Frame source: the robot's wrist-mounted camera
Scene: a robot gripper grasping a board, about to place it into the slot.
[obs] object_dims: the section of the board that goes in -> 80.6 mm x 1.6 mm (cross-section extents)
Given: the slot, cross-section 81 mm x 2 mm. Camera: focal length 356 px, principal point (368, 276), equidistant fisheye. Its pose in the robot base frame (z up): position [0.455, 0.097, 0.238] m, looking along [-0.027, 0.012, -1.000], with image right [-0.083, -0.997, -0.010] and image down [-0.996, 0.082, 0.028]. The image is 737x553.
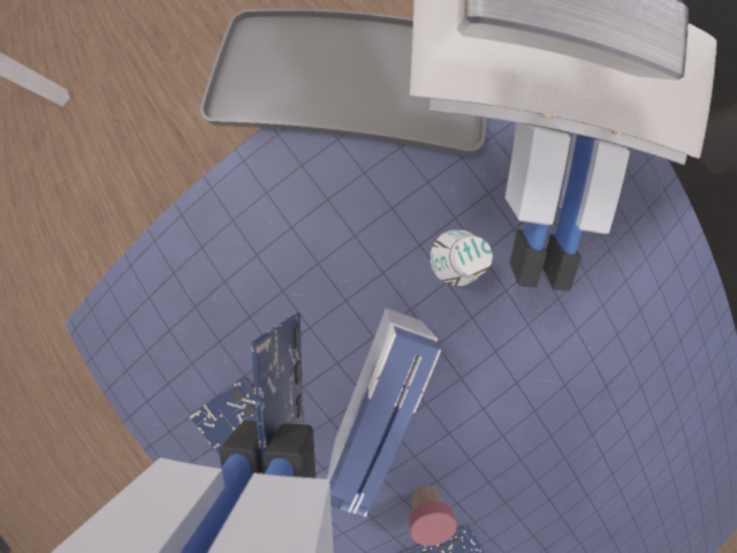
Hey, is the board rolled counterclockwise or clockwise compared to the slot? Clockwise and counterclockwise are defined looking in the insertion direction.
counterclockwise

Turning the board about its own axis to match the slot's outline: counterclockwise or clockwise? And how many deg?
20° clockwise

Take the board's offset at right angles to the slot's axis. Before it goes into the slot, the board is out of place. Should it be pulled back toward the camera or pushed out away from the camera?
Pushed out

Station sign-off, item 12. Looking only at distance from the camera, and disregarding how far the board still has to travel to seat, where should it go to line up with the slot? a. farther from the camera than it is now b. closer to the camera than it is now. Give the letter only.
a

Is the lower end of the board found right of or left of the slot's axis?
left

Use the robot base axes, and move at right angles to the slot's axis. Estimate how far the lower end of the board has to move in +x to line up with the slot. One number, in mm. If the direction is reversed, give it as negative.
-22

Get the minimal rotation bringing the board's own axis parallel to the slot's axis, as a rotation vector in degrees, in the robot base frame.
[-2, -1, 0]

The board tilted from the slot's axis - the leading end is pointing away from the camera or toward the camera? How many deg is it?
1° away

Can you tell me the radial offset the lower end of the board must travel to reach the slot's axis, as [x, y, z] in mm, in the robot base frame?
[-22.4, -36.0, 0.0]

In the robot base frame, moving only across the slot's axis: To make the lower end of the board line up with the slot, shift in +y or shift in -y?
-y

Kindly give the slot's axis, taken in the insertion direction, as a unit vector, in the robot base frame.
[0.00, 0.00, -1.00]

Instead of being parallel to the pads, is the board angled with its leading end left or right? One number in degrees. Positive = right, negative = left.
-2
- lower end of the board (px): (301, 403)
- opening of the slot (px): (386, 432)
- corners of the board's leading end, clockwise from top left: (296, 316), (300, 316), (308, 477), (304, 476)
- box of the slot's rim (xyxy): [357, 358, 419, 492]
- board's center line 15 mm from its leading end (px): (296, 416)
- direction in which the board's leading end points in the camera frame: [-0.03, -0.01, 1.00]
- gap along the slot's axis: 13 mm
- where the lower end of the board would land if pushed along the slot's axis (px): (306, 393)
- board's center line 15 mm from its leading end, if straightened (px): (294, 417)
